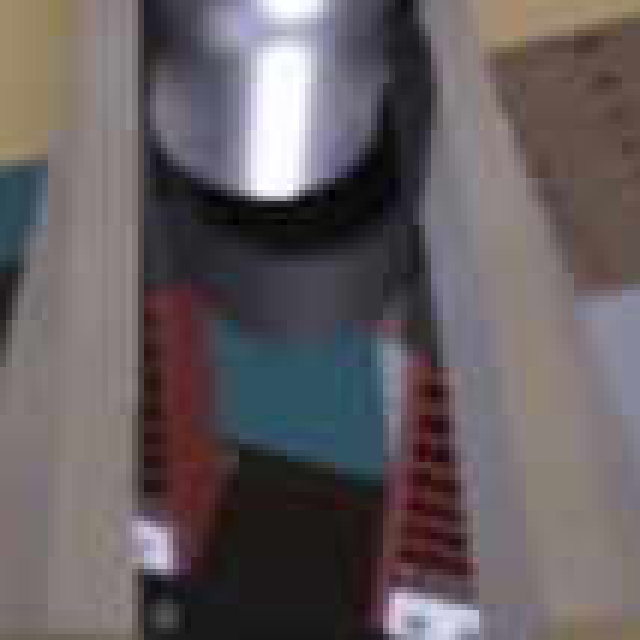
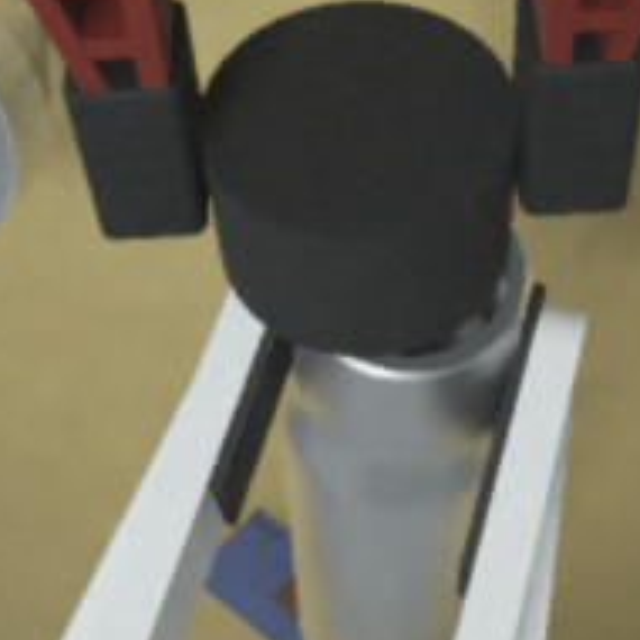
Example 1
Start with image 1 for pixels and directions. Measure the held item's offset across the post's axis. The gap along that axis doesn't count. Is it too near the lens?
Yes
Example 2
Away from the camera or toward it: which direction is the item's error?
Toward the camera.
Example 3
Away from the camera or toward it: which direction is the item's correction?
Away from the camera.
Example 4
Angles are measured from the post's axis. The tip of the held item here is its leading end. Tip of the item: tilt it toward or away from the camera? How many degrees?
Away, 5°
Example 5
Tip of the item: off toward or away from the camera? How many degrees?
Toward, 5°
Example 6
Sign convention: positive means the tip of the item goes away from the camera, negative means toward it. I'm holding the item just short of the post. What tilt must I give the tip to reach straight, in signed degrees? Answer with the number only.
5
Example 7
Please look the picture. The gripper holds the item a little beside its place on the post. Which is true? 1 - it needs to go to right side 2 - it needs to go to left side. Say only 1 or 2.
2
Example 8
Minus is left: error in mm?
4.3 mm
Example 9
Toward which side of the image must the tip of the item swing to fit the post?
Right
